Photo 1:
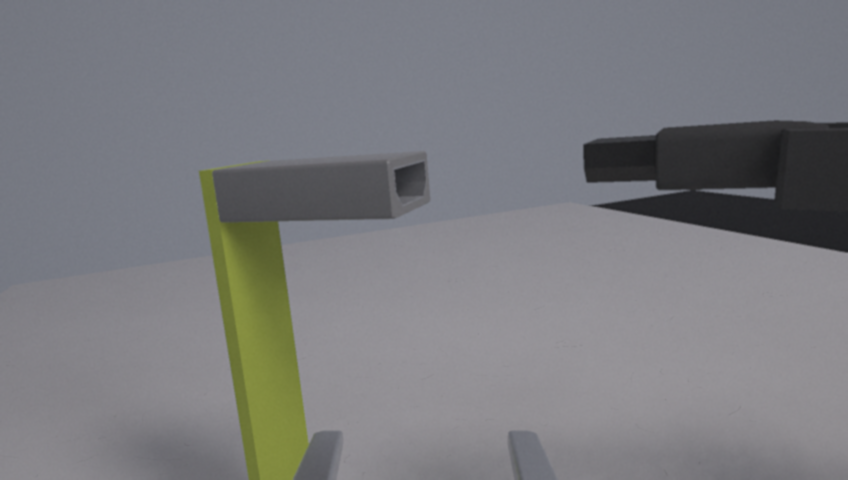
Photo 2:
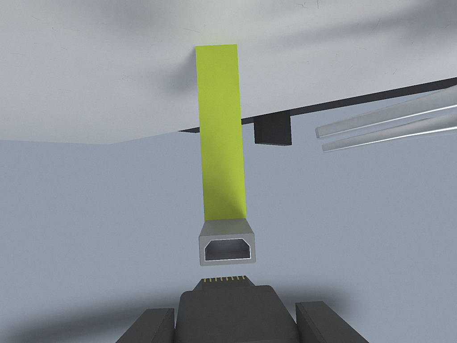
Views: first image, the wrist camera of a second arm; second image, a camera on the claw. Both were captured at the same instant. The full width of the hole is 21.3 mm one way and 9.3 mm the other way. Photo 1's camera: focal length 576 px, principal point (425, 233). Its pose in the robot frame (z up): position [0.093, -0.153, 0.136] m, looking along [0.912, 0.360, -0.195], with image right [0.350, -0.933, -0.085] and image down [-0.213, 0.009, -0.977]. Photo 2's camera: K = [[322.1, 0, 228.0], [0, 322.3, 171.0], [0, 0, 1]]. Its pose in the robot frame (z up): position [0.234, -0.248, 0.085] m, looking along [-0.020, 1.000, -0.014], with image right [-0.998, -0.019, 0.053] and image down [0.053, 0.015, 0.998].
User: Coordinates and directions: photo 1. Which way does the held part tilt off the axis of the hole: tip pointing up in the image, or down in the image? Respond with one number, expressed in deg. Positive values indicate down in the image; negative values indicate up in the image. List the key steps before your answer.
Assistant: Tip at (590, 160)
30 mm back along its center line: (734, 153)
If it were straight, that would be at (733, 152)
The difference has a component of 1.1 px down in the image
At about 4.65 px/mm, that's 1.1 / 4.65 = 0.2 mm
Its rear end leans asin(0.2 / 30) = 0° that way
Answer: 0

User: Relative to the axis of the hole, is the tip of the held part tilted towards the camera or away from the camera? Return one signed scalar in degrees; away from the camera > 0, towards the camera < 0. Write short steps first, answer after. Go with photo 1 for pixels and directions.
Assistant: Tip at (590, 160)
30 mm back along its center line: (734, 153)
If it were straight, that would be at (733, 152)
The difference has a component of 1.3 px towards the camera
At about 0.65 px/mm, that's 1.3 / 0.65 = 2.0 mm
Its rear end leans asin(2.0 / 30) = 4° that way, so its tip points away from the camera
Answer: 4
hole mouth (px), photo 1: (411, 182)
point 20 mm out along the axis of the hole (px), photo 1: (485, 179)
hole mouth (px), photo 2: (227, 249)
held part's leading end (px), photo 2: (224, 290)
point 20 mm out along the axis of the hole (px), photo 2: (228, 260)
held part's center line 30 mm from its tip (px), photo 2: (233, 333)
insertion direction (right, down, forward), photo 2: [-0.02, 0.02, 1.00]
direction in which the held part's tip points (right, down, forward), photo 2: [-0.09, 0.02, 1.00]
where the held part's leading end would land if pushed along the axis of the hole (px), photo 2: (223, 256)
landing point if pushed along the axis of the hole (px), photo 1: (413, 169)

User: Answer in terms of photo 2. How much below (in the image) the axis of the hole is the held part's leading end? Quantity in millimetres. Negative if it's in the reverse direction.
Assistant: 3.3
